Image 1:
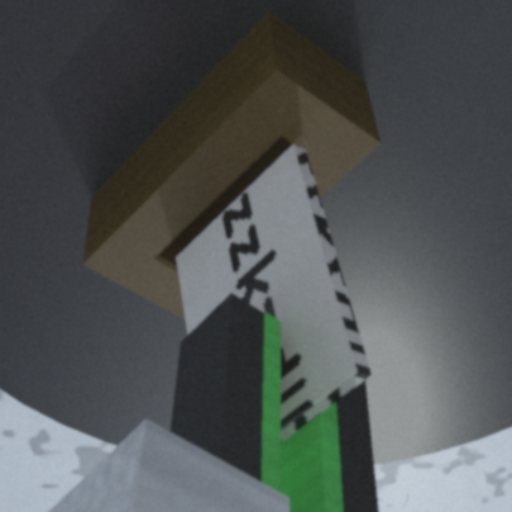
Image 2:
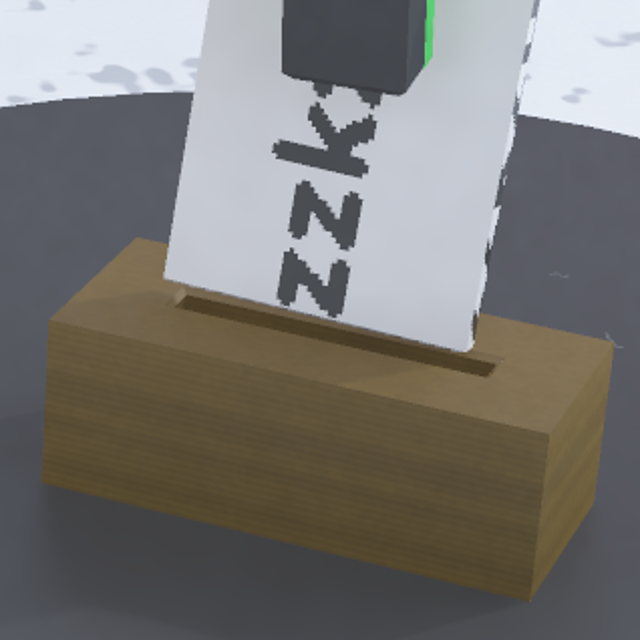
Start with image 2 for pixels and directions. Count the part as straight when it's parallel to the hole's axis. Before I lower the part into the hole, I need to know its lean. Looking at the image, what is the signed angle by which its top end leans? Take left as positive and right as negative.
-5.1°
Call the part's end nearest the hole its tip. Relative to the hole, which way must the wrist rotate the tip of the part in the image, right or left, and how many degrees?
Right, 5.1 degrees
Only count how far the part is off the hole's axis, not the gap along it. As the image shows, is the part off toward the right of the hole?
No
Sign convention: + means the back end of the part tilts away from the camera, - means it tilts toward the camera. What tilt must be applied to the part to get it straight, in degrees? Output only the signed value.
-9.8
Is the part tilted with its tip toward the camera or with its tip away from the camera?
It's tilted 9.8° with its tip toward the camera.
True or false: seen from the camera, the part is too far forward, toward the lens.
False
